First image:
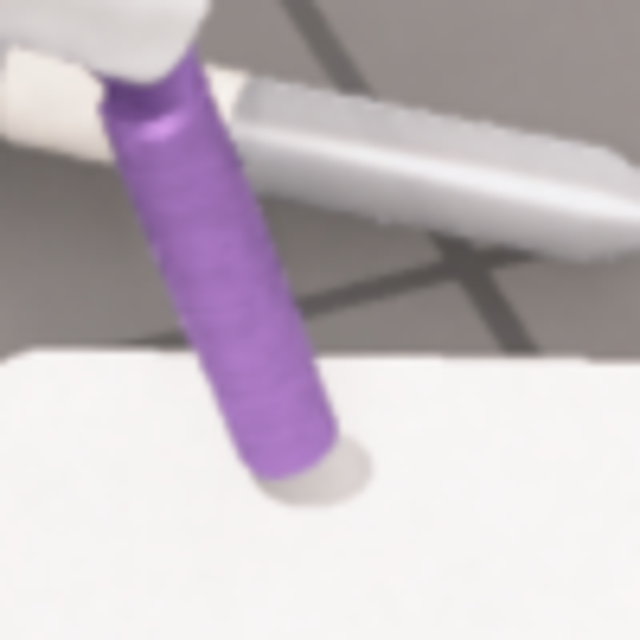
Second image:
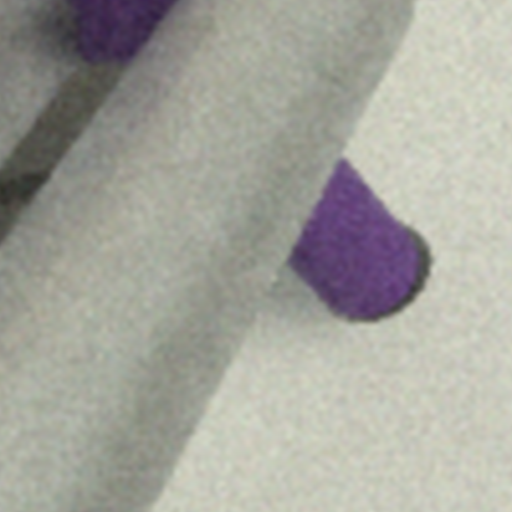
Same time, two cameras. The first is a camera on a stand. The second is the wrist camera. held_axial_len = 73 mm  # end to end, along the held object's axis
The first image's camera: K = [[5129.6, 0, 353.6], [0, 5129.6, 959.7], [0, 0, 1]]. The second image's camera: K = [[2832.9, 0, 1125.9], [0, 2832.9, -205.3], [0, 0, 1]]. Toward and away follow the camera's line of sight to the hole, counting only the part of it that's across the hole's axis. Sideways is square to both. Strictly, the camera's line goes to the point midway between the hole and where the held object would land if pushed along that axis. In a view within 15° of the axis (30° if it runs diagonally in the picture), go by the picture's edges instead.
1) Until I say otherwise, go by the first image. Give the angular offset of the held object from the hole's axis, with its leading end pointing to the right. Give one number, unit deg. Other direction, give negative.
13.6

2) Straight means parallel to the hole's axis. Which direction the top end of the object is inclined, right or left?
It is inclined to the left.

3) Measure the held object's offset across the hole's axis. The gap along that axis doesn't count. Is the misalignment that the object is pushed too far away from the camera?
No

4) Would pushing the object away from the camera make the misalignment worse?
No

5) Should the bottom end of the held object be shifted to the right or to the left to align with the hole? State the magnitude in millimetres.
1.4 mm right

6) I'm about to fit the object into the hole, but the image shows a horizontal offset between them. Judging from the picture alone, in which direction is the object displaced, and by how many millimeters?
Left, 1.4 mm.

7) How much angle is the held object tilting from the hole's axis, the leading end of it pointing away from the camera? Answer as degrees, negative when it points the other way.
6.8

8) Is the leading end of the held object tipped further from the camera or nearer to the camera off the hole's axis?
Further
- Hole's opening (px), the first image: (312, 468)
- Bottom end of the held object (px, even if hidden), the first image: (289, 443)
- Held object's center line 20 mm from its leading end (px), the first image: (207, 233)
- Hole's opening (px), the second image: (373, 271)
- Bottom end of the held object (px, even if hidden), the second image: (368, 269)
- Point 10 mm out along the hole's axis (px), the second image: (333, 196)
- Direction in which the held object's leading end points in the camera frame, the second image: [0.00, 0.42, 0.91]
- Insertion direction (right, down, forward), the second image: [0.07, 0.63, 0.77]
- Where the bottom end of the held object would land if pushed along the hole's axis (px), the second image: (380, 291)
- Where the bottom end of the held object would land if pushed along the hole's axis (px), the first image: (290, 480)
